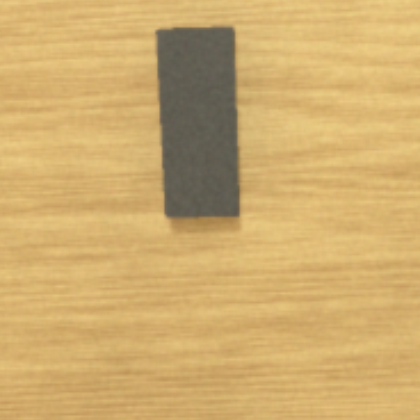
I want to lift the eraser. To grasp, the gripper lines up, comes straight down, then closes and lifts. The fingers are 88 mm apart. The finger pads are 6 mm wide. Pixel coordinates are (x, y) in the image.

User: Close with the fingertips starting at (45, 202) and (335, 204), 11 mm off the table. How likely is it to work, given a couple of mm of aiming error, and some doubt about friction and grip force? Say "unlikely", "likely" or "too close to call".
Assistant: too close to call
